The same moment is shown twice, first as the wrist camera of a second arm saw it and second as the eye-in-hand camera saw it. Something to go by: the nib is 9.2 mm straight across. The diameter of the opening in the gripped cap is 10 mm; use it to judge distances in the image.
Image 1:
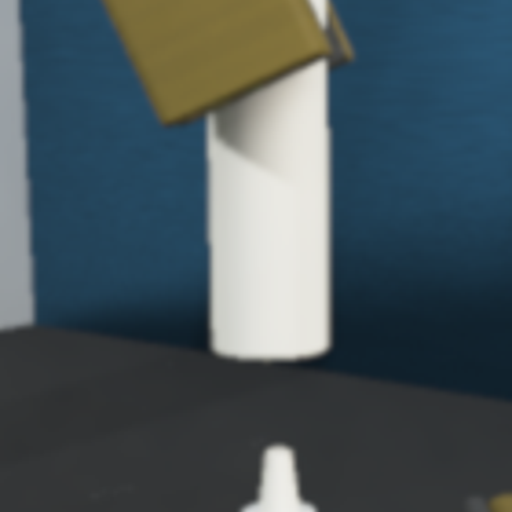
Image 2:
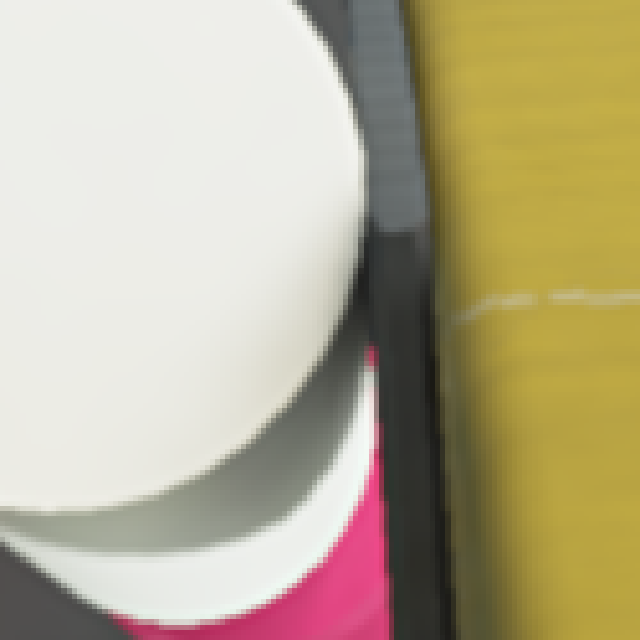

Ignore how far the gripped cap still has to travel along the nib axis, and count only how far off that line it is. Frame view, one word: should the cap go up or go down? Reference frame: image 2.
up
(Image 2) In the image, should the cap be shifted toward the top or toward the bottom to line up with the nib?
Toward the top
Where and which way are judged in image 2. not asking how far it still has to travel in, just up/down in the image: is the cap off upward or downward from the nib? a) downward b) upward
a
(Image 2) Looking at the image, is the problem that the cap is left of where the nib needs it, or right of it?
It's left of it.
